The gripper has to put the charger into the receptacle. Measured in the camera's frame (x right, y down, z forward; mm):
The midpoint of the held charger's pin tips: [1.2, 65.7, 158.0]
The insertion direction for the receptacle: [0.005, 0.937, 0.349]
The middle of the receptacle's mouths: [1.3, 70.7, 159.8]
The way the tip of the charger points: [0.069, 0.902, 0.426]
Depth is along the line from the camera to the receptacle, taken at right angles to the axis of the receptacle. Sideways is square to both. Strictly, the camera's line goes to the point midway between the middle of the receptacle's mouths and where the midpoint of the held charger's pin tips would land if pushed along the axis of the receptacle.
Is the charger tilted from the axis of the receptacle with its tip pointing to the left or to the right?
Right

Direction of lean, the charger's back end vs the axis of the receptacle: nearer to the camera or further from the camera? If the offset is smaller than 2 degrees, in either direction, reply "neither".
Nearer

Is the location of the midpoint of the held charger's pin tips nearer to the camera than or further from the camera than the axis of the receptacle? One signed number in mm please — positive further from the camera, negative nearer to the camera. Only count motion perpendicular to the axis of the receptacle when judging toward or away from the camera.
0.0
